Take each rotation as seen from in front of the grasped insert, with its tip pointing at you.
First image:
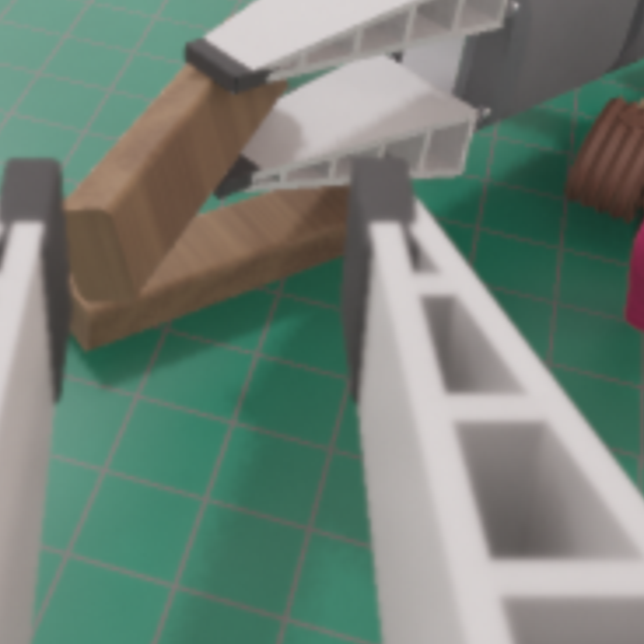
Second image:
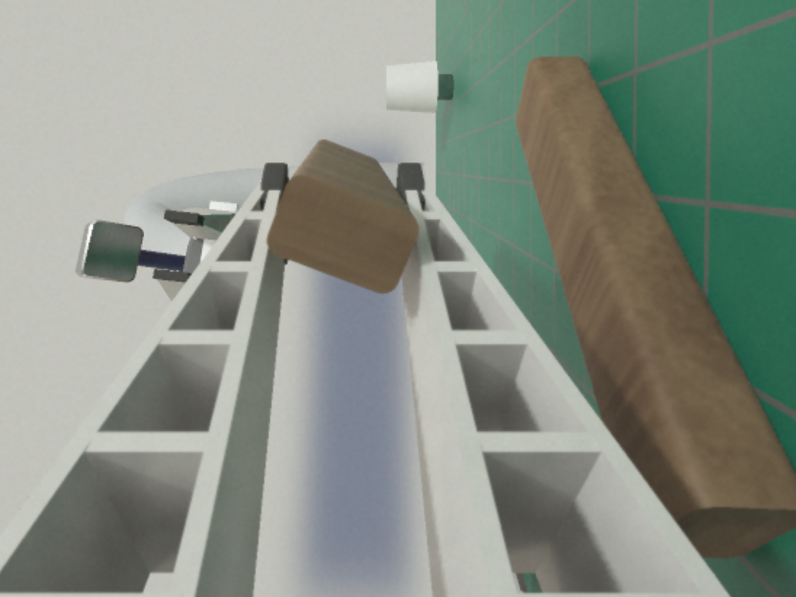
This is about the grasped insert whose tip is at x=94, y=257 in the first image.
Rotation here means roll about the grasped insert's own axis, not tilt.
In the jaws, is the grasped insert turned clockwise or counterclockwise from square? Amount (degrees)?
counterclockwise, 21°

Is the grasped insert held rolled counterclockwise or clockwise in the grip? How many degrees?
counterclockwise, 21°
